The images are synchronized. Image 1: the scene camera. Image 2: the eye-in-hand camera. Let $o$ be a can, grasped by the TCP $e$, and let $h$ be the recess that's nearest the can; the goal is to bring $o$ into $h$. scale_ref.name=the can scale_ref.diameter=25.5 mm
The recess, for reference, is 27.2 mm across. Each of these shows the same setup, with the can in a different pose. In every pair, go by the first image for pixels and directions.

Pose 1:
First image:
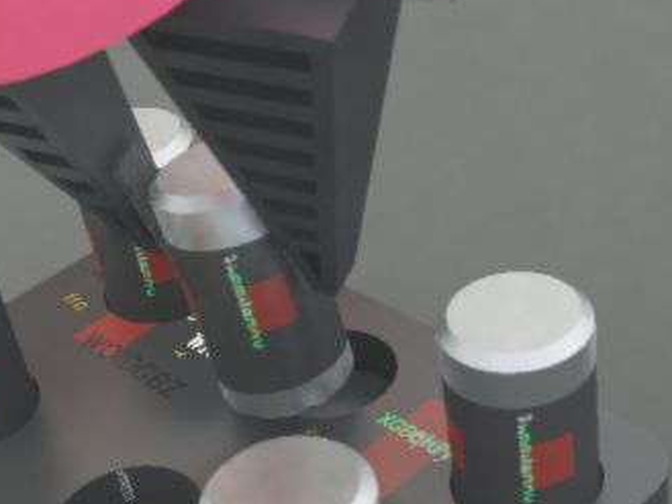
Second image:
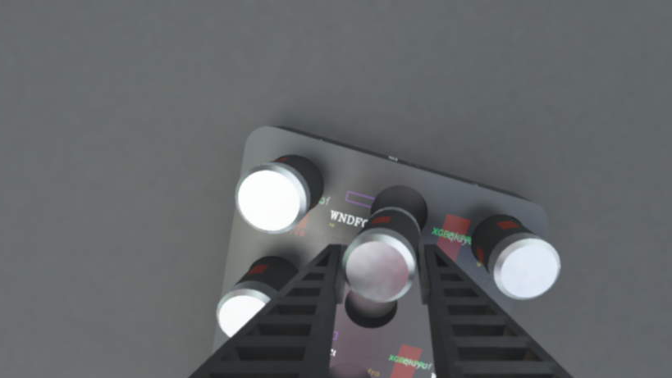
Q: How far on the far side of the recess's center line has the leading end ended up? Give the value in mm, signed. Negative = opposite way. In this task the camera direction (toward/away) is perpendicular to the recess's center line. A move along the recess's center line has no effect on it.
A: -4.8
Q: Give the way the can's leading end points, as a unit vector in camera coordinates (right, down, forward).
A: [0.21, 0.78, 0.58]

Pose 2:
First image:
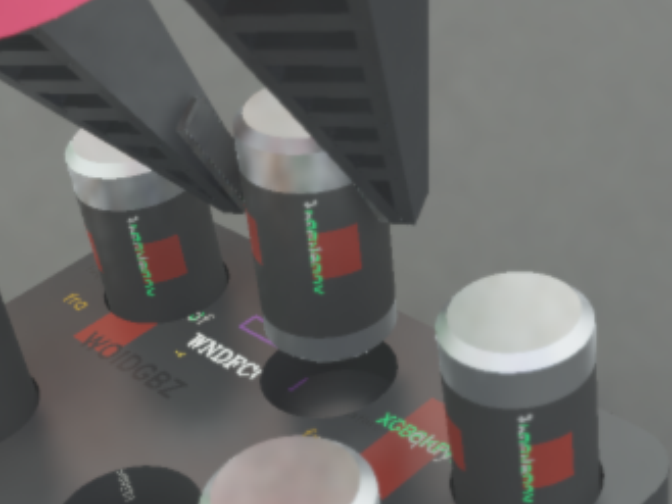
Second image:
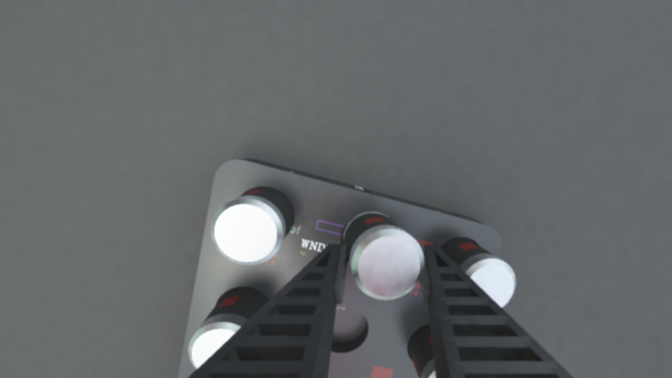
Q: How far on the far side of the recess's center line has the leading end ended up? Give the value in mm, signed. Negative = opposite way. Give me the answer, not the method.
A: 2.5
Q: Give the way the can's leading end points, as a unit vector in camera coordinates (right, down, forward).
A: [0.05, 0.76, 0.64]

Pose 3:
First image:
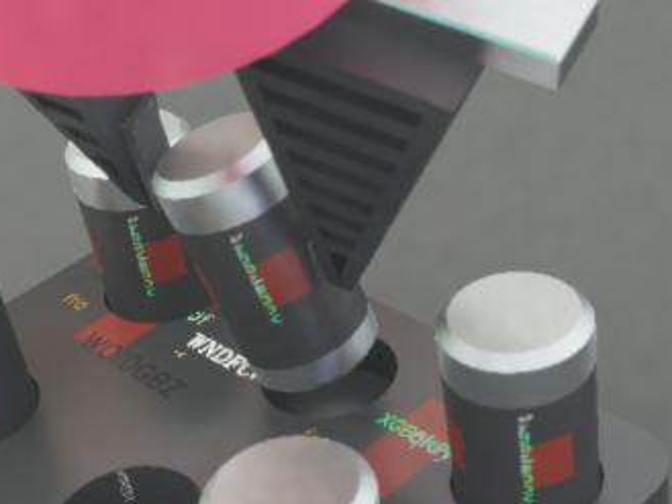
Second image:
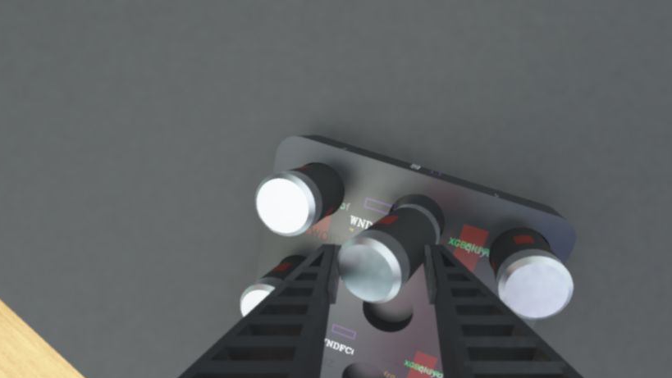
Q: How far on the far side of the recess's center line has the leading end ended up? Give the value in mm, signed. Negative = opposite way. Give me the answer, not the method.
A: -1.8
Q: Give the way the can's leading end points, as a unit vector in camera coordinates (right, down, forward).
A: [0.34, 0.74, 0.58]
